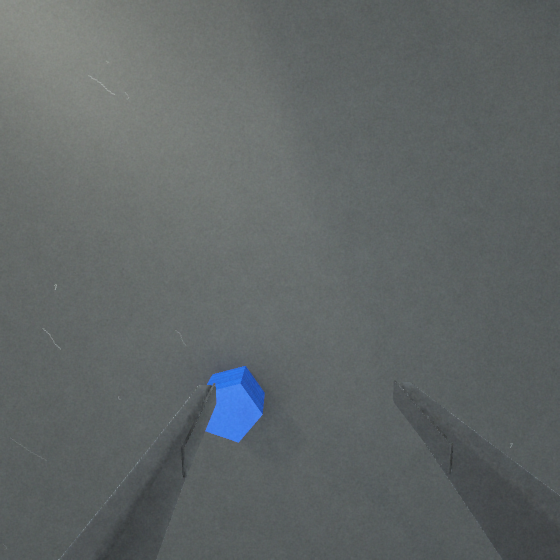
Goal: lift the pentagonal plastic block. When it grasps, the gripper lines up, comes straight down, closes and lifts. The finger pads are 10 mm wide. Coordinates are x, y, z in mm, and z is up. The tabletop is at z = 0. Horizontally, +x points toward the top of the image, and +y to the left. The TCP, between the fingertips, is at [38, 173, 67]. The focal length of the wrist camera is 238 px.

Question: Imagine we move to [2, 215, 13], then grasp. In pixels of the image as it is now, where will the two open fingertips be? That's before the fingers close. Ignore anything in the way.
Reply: [177, 396] and [293, 394]

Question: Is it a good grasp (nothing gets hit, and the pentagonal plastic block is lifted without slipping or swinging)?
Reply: Yes.

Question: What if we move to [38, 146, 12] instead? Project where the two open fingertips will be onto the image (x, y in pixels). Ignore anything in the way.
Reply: [277, 345] and [395, 344]

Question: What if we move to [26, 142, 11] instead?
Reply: [283, 361] and [399, 359]

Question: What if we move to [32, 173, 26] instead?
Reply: [233, 363] and [361, 361]

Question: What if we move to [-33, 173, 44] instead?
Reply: [230, 484] and [367, 482]

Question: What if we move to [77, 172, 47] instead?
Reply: [226, 298] and [381, 296]

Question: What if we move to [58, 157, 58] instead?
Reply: [253, 341] and [421, 339]

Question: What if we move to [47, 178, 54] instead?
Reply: [211, 361] and [372, 359]
